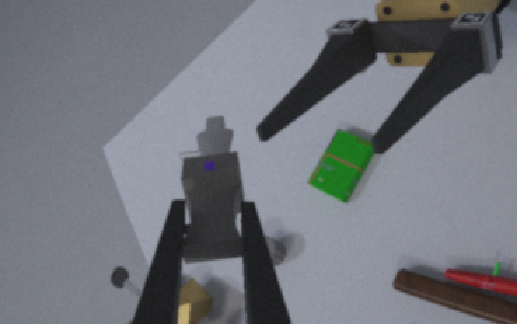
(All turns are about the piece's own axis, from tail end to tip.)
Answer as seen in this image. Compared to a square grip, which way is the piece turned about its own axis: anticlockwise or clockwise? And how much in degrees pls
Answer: anticlockwise, 10°
